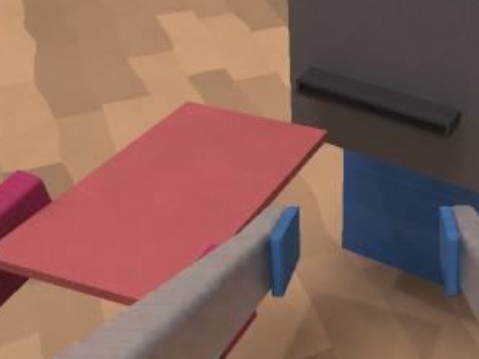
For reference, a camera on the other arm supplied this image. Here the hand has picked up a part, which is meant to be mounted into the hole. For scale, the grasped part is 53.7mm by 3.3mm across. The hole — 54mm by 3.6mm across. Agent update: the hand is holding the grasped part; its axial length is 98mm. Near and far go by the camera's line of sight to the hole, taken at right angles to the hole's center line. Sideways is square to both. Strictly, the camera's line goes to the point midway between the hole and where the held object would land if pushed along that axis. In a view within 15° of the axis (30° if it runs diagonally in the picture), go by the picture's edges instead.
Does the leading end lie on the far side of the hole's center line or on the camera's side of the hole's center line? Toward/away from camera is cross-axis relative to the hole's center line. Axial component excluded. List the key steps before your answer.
Leading end at (256, 119), hole at (370, 108)
Gap along the axis ≈ 8.2 mm
Pushed straight in, it lands at (269, 108)
Its miss has a component of 73.5 px away from the camera
Scale that way ≈ 2.12 px/mm
Offset = 73.5 / 2.12 = 34.7 mm
Answer: far side
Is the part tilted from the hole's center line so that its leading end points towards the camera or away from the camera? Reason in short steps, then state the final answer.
If it were straight, the part would be seen about 47° from end-on
It's seen about 38° from end-on
Its tail end leans 47 - 38 = 9° towards the camera, so its leading end points away from the camera
Answer: away
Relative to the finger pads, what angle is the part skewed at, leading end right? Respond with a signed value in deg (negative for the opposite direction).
-8
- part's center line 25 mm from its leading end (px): (220, 151)
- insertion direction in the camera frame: [0.43, -0.52, 0.74]
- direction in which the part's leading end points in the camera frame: [0.31, -0.46, 0.83]
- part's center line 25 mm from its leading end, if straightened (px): (213, 156)
